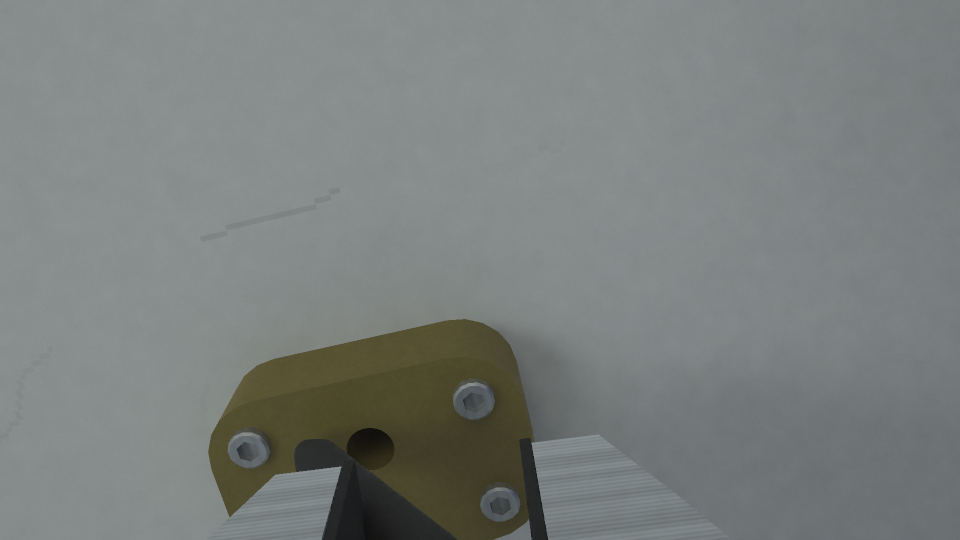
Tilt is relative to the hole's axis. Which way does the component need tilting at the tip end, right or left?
Right
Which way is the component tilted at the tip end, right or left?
Left
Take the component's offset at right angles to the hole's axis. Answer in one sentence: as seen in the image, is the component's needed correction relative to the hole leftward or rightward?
Its needed correction is rightward.
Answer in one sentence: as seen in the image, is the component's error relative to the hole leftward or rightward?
Its error is leftward.
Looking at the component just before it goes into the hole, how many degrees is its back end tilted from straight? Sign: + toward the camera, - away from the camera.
+16.4°
